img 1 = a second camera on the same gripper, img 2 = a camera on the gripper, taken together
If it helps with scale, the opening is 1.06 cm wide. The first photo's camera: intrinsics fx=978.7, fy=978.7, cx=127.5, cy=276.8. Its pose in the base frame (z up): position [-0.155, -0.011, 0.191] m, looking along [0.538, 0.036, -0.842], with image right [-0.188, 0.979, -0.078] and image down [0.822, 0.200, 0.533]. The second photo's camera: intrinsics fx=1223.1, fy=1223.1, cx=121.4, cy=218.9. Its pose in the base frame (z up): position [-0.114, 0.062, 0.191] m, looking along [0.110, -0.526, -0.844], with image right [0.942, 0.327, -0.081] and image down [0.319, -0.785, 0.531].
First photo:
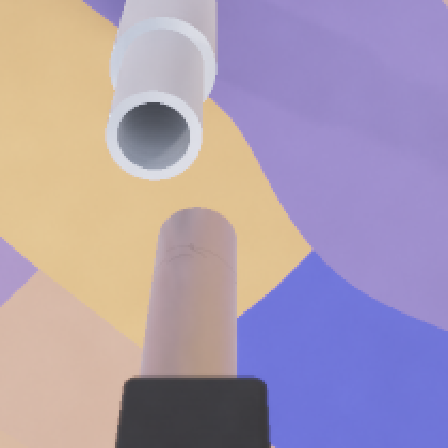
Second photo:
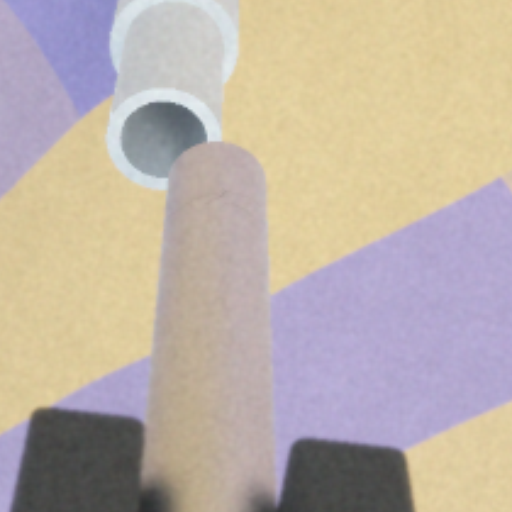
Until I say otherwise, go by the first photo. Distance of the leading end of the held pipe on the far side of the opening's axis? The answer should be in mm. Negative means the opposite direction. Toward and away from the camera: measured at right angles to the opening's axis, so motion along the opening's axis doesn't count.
5.2

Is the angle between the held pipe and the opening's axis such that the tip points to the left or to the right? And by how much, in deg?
1 deg right
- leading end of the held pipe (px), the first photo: x=197, y=242
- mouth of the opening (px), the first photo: x=153, y=136
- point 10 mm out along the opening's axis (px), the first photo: x=149, y=167
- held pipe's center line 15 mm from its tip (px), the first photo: x=192, y=306
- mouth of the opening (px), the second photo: x=163, y=140
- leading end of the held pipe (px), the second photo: x=216, y=184
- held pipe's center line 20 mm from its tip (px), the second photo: x=213, y=299
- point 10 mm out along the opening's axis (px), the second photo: x=159, y=182
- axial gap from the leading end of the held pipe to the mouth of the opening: 20.2 mm
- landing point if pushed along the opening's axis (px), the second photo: x=219, y=97
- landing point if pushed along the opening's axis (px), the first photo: x=199, y=173

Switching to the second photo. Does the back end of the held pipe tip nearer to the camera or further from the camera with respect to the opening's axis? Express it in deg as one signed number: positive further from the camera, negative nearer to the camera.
1
